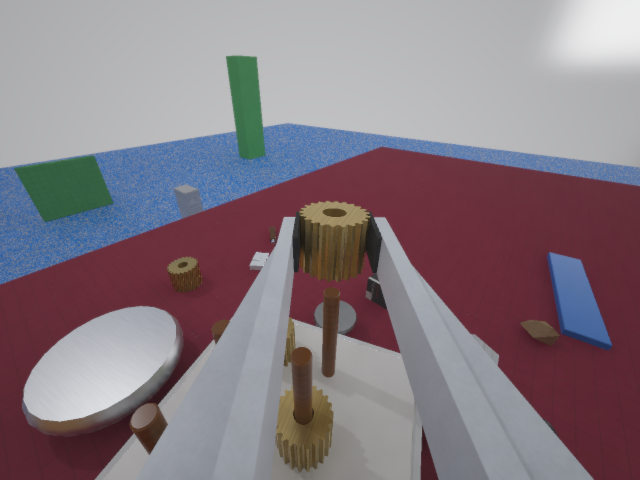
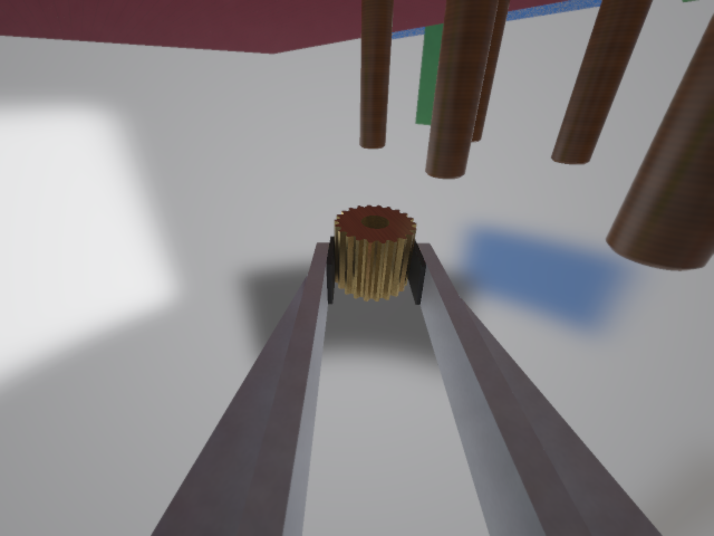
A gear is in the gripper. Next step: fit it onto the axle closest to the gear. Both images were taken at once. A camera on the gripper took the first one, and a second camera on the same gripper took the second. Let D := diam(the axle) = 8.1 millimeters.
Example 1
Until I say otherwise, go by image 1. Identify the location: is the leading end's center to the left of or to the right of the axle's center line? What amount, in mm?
left, 0.9 mm
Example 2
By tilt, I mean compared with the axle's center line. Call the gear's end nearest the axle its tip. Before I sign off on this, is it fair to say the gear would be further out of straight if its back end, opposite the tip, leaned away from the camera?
Yes
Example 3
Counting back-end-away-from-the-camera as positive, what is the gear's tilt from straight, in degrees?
5 degrees
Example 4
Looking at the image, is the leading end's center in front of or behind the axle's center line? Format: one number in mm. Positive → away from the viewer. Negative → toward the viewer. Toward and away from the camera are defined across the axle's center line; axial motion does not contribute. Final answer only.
-6.7
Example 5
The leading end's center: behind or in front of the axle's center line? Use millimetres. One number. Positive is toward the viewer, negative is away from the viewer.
6.7
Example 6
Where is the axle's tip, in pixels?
(331, 291)
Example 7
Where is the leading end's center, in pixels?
(331, 263)
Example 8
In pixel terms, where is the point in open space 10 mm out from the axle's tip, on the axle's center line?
(332, 275)
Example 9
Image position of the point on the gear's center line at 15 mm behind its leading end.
(333, 231)
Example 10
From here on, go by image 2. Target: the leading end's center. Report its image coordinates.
(375, 221)
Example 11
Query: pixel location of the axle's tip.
(372, 147)
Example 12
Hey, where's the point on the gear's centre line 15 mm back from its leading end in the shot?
(372, 259)
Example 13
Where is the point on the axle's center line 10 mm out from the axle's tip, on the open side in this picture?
(371, 179)
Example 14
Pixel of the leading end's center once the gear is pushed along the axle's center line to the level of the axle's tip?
(378, 150)
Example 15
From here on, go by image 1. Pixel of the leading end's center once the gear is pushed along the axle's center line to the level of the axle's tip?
(329, 301)
